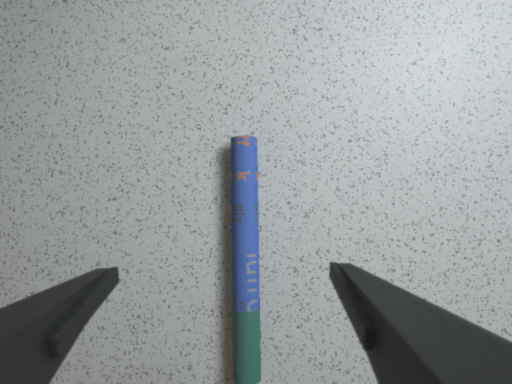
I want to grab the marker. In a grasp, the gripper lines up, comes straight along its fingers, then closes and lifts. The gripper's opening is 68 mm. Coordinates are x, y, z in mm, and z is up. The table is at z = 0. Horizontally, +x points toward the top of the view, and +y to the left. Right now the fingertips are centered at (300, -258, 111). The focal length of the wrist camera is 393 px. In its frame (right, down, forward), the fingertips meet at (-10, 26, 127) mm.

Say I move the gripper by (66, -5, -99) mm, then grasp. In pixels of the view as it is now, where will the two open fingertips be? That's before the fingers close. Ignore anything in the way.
(187, 136) and (303, 134)

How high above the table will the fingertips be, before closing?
12 mm

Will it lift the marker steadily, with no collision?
No
